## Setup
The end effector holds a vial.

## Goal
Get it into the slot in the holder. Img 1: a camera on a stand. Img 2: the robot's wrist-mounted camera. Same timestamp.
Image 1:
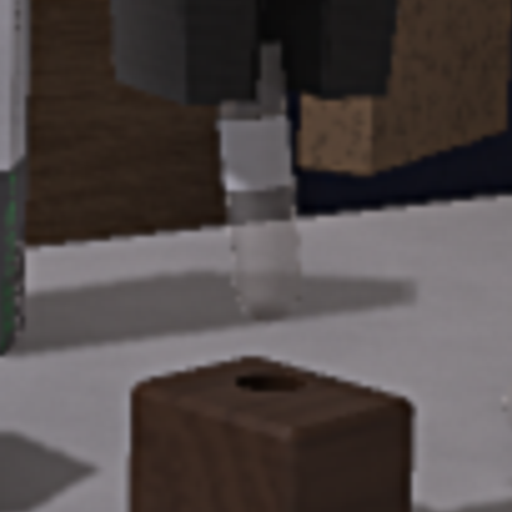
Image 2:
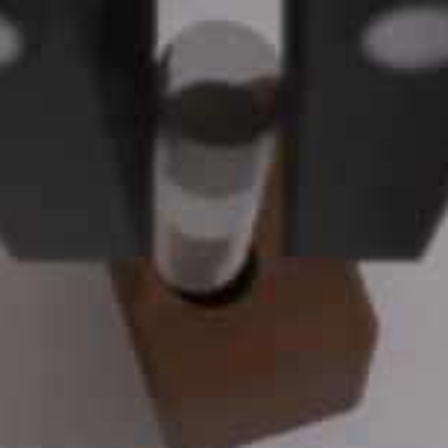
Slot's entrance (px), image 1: (270, 382)
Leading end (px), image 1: (271, 321)
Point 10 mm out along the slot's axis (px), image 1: (273, 309)
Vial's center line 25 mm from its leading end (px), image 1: (254, 137)
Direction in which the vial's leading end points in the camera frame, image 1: [0.09, 0.99, 0.12]
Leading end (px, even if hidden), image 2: (196, 255)
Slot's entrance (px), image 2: (211, 264)
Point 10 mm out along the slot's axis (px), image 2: (207, 222)
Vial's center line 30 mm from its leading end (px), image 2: (214, 127)
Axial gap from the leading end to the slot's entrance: 7.8 mm
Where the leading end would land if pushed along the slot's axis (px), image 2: (200, 286)
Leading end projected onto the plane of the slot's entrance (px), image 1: (269, 377)

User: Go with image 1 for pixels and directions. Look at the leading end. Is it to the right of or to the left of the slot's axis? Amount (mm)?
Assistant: Left, 0.1 mm

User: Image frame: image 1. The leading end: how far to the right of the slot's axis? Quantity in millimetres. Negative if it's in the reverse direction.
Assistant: -0.1

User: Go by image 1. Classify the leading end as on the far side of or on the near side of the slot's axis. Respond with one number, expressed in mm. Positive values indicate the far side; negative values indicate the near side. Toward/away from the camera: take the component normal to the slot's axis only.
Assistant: 2.6

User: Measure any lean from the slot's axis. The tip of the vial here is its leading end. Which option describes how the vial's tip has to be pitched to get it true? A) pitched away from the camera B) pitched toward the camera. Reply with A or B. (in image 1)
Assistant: A

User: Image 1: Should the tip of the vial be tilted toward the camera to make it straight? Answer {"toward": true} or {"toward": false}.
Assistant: {"toward": false}

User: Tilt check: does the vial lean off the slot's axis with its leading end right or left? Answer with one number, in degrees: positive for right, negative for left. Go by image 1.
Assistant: 7.2

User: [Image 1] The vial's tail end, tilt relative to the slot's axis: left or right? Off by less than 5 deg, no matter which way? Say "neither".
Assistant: Left
